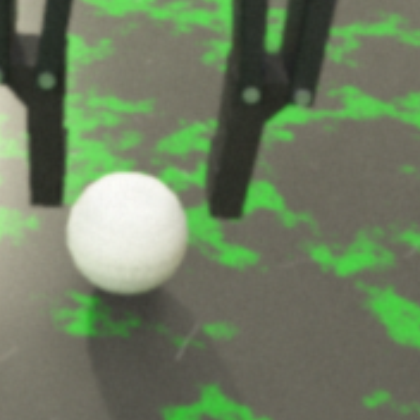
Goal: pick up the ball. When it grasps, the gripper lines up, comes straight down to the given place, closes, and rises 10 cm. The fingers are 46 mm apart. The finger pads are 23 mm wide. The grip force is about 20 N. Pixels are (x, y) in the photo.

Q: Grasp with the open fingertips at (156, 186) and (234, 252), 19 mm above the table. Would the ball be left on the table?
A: Yes
